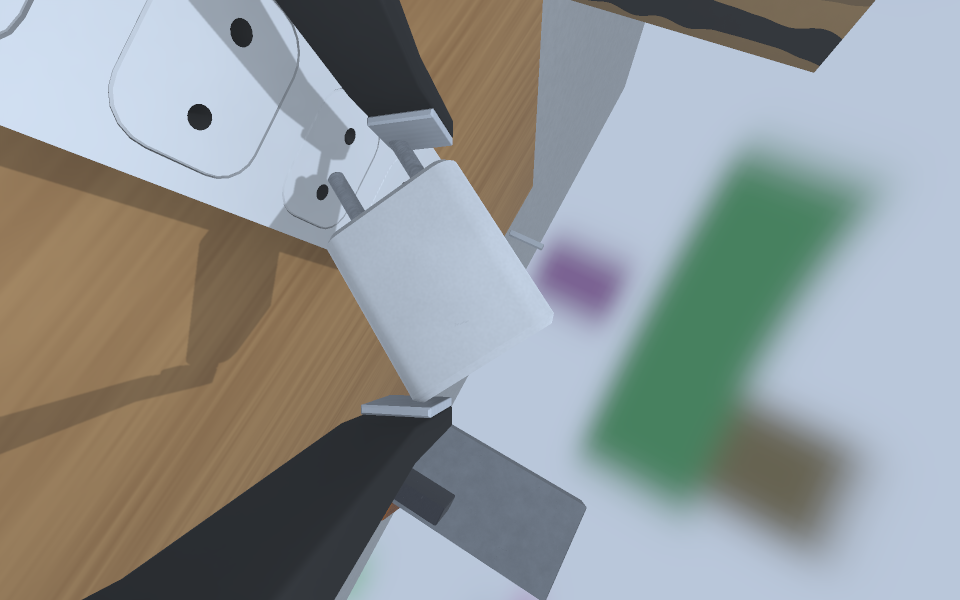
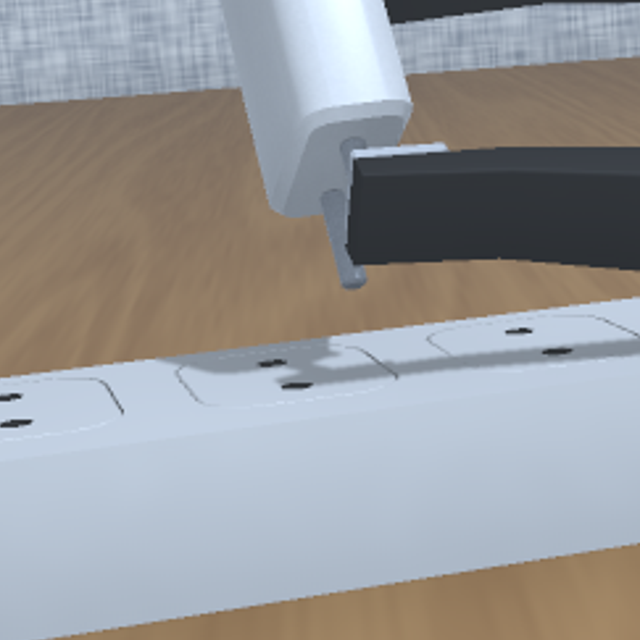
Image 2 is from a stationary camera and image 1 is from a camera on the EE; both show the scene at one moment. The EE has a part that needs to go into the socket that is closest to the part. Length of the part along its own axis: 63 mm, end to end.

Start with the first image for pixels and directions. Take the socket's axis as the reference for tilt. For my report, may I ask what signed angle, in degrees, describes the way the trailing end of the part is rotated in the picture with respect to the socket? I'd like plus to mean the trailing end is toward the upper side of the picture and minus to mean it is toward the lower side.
-31°
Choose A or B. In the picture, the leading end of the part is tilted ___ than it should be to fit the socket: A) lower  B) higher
B
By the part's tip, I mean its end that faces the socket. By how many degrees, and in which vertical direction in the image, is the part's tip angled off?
31° up
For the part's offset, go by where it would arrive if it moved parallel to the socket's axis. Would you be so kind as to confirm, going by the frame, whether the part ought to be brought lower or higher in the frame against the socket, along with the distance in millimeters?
Lower, 5.4 mm
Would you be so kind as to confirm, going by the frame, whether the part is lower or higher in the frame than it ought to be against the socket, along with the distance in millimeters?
Higher, 5.4 mm
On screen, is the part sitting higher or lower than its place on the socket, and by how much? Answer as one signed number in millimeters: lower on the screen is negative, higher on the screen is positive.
+5.4 mm
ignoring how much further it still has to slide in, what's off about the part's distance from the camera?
it's too close
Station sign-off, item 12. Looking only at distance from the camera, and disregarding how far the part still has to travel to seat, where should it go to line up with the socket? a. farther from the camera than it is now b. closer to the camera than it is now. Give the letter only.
a
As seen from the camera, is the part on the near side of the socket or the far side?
near
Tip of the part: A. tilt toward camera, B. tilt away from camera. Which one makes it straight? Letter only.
A
